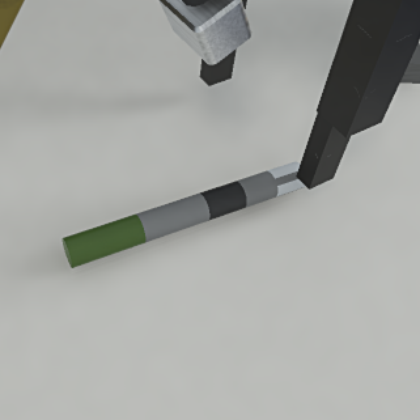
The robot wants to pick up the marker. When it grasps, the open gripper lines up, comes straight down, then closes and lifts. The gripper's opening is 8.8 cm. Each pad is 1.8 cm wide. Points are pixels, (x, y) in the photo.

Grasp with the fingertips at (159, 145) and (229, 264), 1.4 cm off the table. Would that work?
No
